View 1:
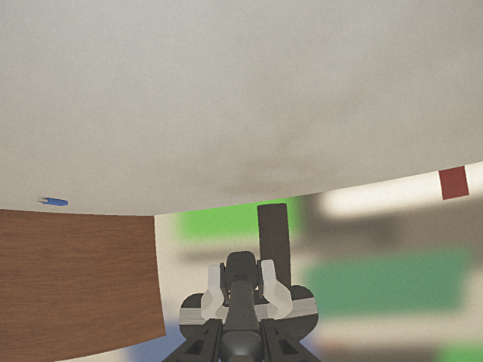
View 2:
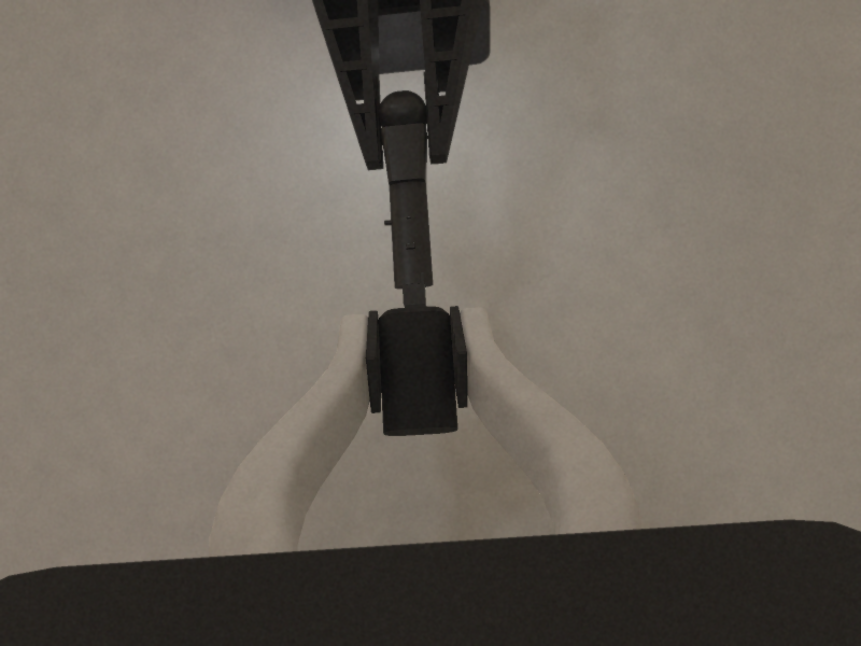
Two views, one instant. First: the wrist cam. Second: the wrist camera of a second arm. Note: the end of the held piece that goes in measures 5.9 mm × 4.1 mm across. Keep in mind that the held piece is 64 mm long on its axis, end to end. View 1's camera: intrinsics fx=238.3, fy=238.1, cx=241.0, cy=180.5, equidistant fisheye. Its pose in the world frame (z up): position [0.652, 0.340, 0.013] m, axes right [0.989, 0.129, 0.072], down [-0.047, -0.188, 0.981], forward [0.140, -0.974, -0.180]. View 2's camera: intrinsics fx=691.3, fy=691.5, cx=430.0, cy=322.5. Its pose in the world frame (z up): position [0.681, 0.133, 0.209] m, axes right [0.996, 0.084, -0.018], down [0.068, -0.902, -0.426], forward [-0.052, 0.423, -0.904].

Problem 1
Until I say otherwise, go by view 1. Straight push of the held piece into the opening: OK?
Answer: No. Turn the held piece 5 degrees counterclockwise, as seen from its rear end. Then guide it straight in.
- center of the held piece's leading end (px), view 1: (241,279)
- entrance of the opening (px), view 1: (241,278)
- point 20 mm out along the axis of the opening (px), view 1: (241,294)
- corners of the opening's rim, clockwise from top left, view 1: (235,275), (247,274), (247,281), (236,282)
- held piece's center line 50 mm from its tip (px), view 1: (241,336)
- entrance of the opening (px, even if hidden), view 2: (415,315)
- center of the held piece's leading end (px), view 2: (415,306)
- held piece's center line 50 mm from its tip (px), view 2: (404,139)
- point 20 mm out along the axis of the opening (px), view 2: (411,245)
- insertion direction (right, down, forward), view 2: [0.06, 0.96, -0.26]
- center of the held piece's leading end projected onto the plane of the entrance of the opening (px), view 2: (415,315)
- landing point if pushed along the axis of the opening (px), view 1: (241,278)
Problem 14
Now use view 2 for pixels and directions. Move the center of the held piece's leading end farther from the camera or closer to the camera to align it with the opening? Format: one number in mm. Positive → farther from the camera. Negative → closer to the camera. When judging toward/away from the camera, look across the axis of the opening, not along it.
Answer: 0
